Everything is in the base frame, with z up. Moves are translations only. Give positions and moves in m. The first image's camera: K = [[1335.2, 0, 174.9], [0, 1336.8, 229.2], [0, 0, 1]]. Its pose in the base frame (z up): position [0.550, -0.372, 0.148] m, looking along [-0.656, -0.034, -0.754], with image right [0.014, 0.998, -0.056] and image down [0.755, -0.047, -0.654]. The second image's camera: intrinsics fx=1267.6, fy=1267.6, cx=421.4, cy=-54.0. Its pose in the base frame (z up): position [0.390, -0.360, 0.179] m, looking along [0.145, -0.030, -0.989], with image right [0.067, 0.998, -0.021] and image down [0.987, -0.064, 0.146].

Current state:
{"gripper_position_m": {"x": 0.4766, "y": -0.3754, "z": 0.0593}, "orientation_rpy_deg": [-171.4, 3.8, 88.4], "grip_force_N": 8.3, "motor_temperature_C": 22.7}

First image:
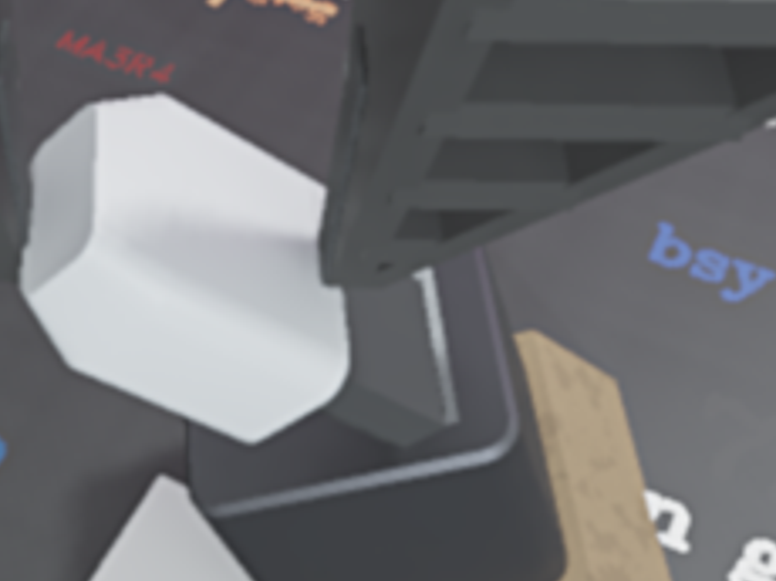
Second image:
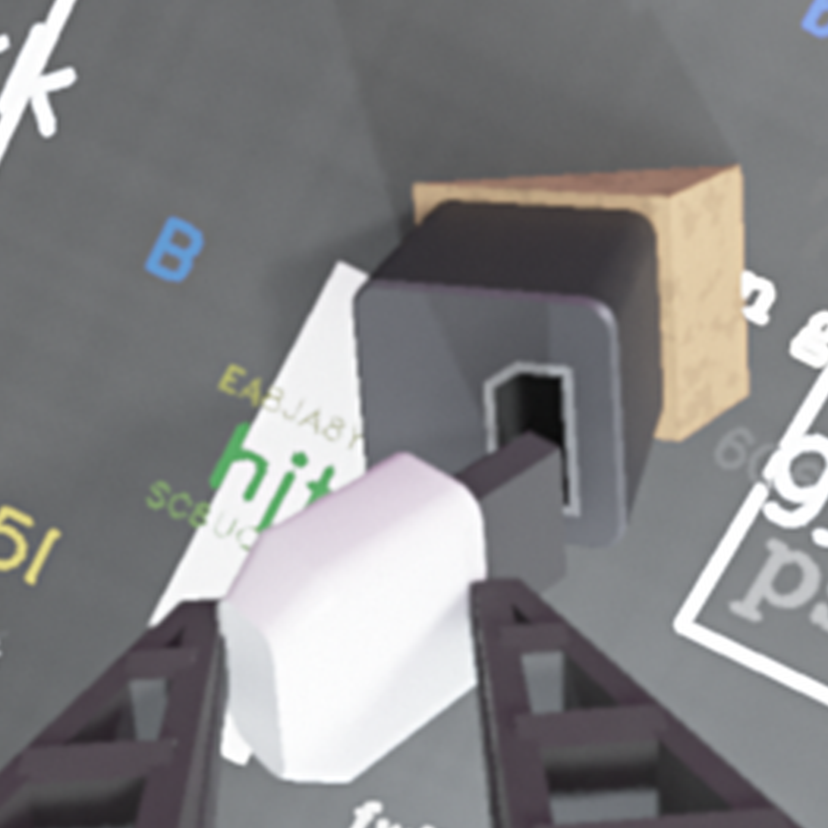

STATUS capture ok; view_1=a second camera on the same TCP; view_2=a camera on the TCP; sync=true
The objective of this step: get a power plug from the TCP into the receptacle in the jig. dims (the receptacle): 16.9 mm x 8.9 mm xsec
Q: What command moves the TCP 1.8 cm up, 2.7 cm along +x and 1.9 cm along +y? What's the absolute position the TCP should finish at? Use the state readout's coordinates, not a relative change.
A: {"x": 0.5036, "y": -0.3564, "z": 0.0773}
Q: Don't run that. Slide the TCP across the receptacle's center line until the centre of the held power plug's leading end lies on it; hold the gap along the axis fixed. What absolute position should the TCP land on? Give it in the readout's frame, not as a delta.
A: {"x": 0.4715, "y": -0.3770, "z": 0.0588}
